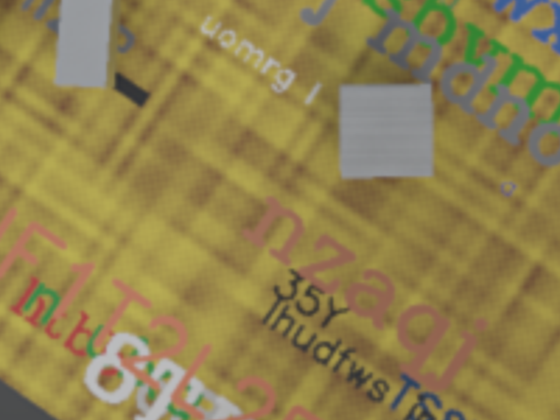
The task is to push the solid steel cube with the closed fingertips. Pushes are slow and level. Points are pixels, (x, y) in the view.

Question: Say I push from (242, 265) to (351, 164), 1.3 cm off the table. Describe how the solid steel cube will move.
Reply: It slides along with almost no turn.
